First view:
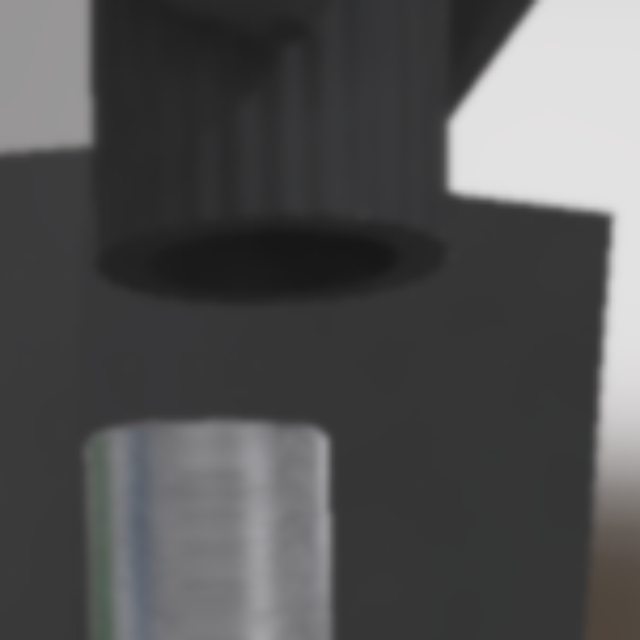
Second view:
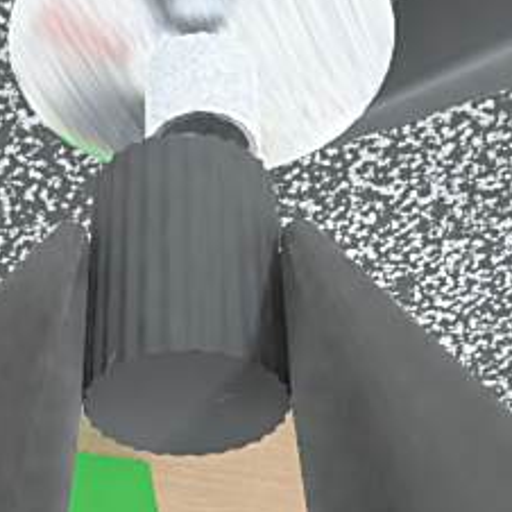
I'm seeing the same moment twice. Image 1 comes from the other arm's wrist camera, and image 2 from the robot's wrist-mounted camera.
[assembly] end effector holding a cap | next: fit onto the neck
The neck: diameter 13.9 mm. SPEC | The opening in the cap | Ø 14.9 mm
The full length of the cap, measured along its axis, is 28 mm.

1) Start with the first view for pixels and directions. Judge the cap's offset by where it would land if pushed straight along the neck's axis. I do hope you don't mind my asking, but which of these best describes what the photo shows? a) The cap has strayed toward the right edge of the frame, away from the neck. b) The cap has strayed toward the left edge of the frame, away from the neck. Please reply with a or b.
a
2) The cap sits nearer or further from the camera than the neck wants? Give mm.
Further, 1.1 mm.
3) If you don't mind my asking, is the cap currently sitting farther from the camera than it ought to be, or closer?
farther
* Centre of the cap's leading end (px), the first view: [272, 263]
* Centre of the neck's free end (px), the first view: [205, 440]
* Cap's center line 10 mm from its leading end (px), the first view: [269, 89]
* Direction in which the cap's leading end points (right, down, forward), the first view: [0.02, 1.00, 0.02]
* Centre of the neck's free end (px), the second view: [202, 149]
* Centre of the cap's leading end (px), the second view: [183, 195]
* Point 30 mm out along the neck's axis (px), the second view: [207, 359]
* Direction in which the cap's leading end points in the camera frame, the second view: [0.01, -0.79, 0.61]
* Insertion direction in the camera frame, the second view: [0.01, -0.79, 0.61]
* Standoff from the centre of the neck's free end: 10.3 mm
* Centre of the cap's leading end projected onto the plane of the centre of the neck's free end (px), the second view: [183, 129]
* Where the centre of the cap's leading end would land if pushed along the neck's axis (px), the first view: [276, 441]
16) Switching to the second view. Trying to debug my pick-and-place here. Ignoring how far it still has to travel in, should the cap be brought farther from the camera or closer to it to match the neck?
Farther
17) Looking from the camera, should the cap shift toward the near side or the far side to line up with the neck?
Far side
